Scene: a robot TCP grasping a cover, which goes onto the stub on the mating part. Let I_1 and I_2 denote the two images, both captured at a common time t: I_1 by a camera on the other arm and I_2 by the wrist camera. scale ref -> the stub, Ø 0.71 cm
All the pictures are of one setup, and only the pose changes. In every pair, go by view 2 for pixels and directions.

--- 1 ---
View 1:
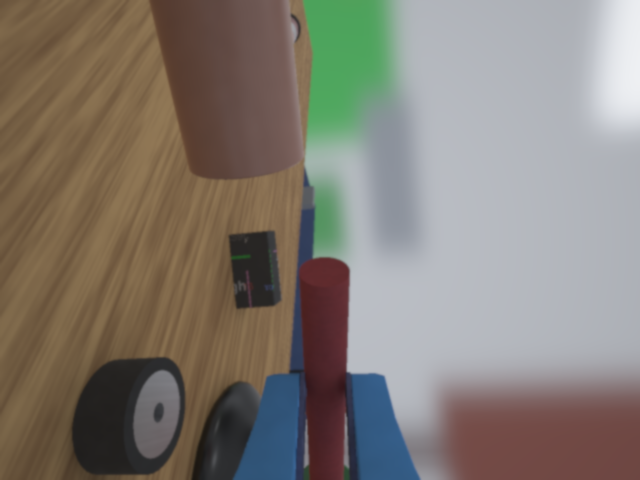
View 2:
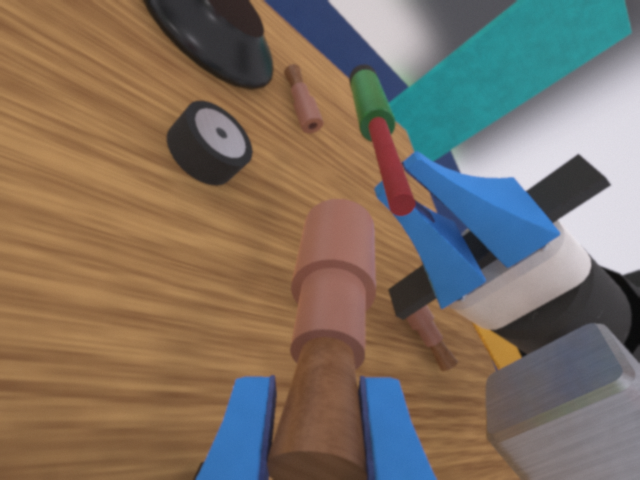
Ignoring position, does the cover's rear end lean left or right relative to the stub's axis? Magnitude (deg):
Left, 5°

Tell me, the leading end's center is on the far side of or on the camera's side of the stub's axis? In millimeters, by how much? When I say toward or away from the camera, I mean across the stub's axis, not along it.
Camera's side, 4.4 mm

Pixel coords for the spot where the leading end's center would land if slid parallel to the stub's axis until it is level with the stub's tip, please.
(337, 204)

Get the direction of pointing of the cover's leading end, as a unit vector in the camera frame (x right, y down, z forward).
[0.09, -0.61, 0.79]

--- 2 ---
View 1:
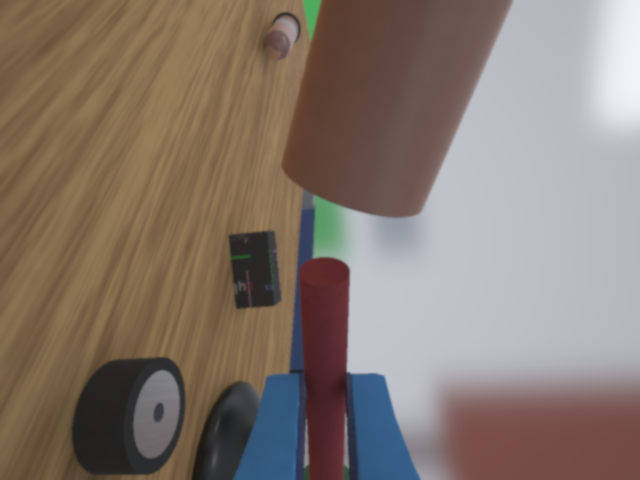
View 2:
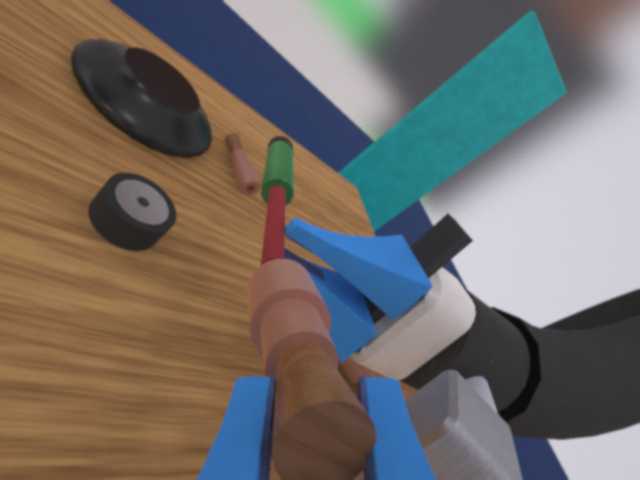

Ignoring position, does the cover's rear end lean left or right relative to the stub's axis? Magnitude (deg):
Right, 6°

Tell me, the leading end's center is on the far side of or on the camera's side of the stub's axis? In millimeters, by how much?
Camera's side, 2.2 mm

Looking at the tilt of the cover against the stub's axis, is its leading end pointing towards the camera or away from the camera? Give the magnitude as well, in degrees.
Away, 16°

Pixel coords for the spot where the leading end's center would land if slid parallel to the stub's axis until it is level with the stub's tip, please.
(281, 262)

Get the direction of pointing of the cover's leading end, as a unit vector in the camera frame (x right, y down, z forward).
[-0.20, -0.24, 0.95]

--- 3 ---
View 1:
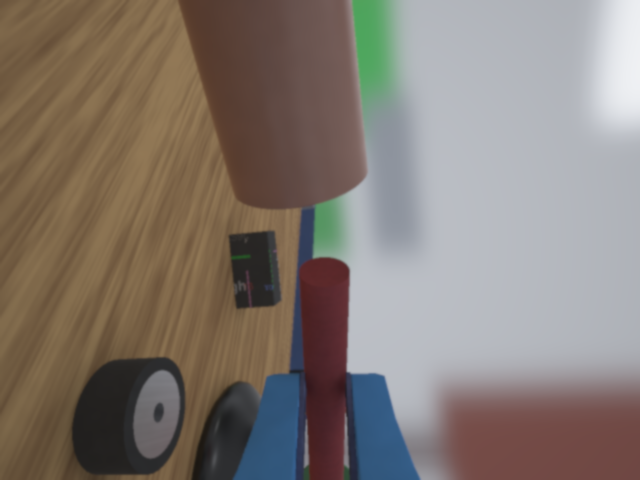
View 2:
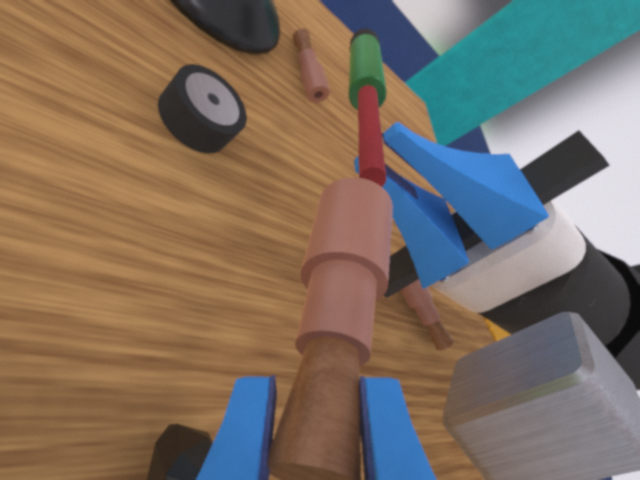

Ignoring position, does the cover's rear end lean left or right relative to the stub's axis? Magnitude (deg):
Left, 6°

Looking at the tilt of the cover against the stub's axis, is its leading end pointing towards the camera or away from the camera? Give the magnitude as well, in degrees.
Towards, 5°

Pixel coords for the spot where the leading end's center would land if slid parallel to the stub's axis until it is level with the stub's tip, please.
(355, 178)

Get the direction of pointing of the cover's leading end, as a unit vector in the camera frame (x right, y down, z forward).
[0.17, -0.72, 0.67]

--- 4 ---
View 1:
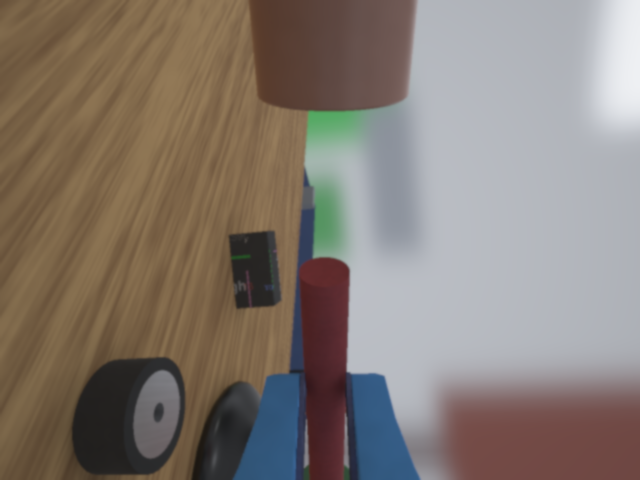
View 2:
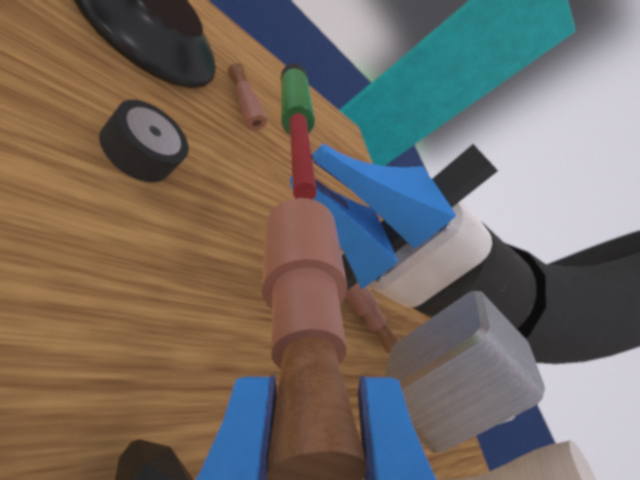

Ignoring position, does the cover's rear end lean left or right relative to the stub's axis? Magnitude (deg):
0°

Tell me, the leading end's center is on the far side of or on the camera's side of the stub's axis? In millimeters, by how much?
Camera's side, 3.6 mm

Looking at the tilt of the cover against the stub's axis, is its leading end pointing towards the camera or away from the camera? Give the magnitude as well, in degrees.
0°

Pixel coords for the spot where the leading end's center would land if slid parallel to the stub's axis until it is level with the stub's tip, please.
(297, 182)

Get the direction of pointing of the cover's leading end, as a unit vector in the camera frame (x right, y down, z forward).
[-0.08, -0.61, 0.79]

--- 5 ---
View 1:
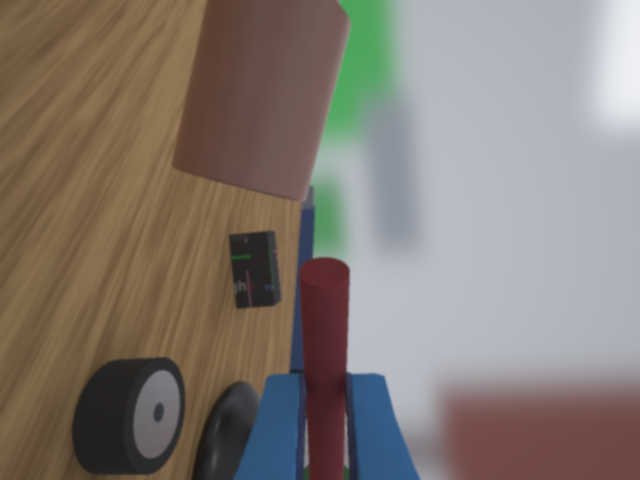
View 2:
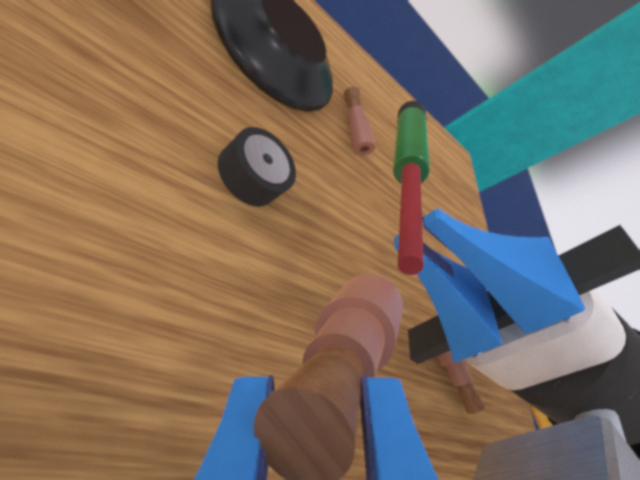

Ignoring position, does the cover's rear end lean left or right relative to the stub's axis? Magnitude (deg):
Left, 5°

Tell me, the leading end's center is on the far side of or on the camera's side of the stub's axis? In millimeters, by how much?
Far side, 5.3 mm

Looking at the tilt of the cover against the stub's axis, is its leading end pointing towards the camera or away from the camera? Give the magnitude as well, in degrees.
Away, 28°

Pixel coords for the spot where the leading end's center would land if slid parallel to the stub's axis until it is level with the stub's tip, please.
(373, 276)

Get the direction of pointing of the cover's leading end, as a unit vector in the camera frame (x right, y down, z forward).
[0.28, -0.14, 0.95]
